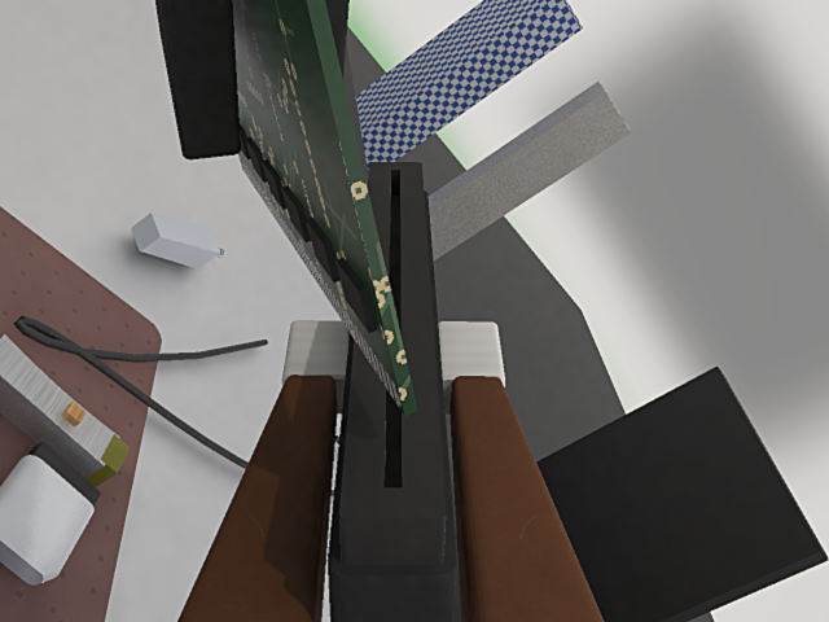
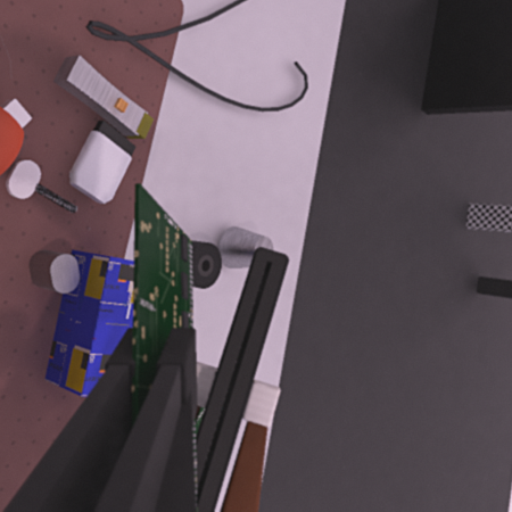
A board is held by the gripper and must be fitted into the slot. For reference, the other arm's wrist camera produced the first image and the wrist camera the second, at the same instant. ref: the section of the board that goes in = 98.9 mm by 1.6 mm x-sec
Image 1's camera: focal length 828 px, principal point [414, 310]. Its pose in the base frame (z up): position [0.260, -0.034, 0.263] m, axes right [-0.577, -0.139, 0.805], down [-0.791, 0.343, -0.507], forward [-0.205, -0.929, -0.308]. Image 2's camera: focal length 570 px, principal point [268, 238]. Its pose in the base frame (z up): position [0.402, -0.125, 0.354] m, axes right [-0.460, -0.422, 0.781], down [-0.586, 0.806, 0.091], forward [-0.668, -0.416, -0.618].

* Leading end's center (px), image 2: [192, 372]
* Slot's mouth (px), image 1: [394, 278]

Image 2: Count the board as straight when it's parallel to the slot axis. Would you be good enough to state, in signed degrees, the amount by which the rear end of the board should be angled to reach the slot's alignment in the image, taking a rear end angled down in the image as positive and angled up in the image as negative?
+2.8°

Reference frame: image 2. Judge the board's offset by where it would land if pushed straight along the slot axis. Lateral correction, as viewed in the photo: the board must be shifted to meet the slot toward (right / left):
Right

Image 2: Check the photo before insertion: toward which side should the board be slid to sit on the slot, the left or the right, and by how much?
The right, 13.7 mm
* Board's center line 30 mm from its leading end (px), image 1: [252, 72]
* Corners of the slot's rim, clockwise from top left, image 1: [391, 173], [400, 173], [401, 474], [384, 474]

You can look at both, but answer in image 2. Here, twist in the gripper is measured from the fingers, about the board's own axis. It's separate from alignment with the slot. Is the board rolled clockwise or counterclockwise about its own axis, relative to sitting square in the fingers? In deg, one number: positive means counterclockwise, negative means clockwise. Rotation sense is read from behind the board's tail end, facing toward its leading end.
3.3
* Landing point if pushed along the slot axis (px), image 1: [304, 272]
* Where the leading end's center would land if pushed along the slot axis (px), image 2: [193, 372]
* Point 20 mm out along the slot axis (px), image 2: [229, 389]
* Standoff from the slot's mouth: 3.2 mm

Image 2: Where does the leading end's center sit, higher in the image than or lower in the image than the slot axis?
Higher

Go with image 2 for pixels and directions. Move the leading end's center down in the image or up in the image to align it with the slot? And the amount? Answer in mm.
Down, 6.0 mm
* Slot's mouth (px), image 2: [230, 389]
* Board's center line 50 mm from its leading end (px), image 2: [143, 356]
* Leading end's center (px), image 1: [303, 254]
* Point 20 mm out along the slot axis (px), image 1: [395, 161]

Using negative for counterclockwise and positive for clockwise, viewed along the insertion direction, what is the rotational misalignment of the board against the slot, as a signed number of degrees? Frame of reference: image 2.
-20.3°

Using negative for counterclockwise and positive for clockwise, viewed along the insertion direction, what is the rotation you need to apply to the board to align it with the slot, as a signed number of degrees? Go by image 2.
+20.3°

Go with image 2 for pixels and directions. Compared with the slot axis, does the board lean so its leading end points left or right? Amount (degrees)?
Right, 11.1°

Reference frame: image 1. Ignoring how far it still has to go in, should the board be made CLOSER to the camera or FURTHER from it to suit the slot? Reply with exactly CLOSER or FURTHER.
CLOSER

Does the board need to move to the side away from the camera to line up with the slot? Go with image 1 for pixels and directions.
No

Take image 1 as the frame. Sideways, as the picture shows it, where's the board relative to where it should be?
Too far left

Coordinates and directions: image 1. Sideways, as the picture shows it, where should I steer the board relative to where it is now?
Further right
